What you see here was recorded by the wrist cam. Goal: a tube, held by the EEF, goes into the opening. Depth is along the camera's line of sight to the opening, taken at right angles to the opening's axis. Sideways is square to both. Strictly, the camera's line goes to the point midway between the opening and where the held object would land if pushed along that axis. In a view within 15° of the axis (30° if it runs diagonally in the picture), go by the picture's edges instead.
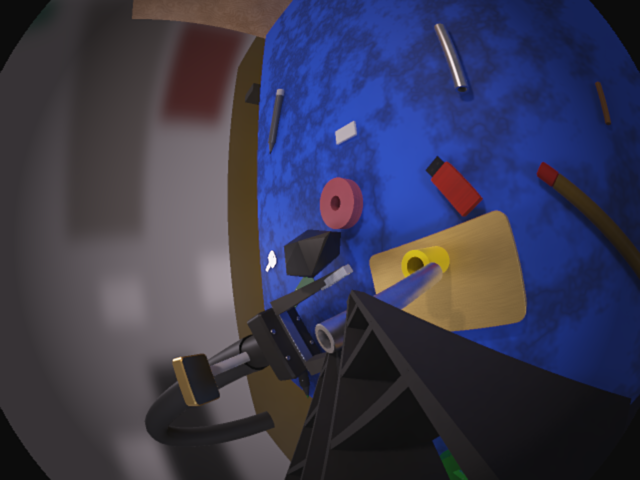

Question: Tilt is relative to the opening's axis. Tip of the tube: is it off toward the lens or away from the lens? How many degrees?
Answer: Toward the lens, 7°

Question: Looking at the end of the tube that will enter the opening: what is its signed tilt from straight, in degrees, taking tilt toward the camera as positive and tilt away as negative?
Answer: 7°

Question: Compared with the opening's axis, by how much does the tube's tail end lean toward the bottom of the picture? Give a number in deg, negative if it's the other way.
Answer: 8

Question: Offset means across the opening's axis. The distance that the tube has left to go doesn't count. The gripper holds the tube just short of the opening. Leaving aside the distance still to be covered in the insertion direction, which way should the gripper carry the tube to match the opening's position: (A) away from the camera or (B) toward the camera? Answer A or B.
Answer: A
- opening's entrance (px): (415, 266)
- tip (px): (433, 272)
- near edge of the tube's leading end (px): (441, 269)
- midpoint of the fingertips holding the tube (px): (346, 314)
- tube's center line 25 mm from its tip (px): (406, 291)
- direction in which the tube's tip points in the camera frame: [0.82, -0.22, 0.53]
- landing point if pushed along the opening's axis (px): (436, 271)
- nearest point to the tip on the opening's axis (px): (412, 267)
